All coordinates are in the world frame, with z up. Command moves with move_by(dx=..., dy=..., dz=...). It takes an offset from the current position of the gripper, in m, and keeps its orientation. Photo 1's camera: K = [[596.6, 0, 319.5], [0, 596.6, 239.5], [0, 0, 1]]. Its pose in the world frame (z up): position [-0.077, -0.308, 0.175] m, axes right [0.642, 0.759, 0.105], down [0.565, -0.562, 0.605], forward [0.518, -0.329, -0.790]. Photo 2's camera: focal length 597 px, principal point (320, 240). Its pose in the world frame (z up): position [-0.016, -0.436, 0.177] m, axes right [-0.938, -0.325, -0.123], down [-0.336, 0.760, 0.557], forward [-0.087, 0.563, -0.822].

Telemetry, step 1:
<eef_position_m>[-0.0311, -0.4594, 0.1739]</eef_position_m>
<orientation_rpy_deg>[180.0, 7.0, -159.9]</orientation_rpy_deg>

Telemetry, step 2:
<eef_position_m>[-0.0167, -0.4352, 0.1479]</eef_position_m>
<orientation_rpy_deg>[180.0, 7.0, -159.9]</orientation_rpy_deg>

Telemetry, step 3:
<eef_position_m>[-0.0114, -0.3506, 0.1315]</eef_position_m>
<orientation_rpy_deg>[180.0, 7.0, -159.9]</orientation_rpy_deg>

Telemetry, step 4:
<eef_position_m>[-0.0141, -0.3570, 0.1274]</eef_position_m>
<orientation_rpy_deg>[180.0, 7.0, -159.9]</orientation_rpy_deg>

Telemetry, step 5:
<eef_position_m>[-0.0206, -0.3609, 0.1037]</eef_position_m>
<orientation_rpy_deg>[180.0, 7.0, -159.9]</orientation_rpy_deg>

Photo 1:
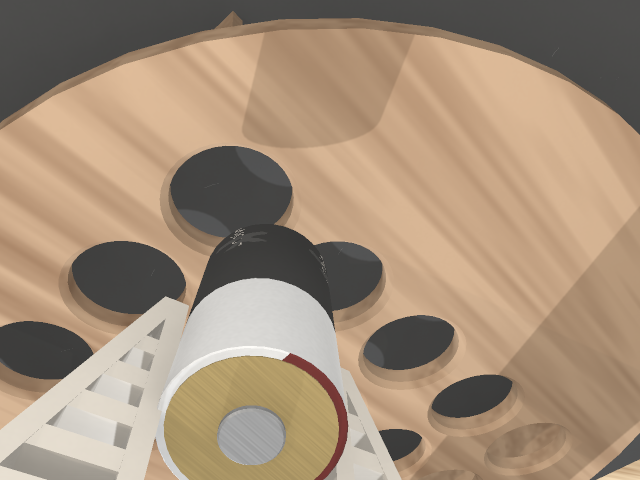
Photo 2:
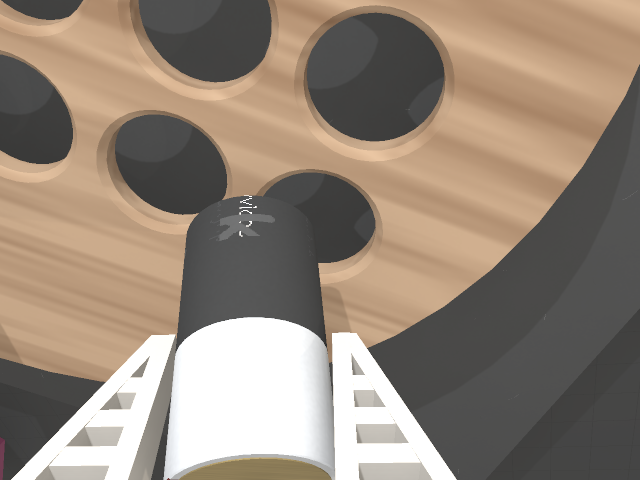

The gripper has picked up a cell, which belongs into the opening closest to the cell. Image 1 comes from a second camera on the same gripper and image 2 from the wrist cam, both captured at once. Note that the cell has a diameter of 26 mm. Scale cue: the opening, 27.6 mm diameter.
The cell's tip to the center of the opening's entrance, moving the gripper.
move_by(dx=-0.0122, dy=0.0017, dz=-0.0142)

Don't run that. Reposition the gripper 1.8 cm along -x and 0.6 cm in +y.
move_by(dx=-0.0180, dy=0.0060, dz=0.0000)

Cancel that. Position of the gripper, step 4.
[-0.0141, -0.3570, 0.1274]
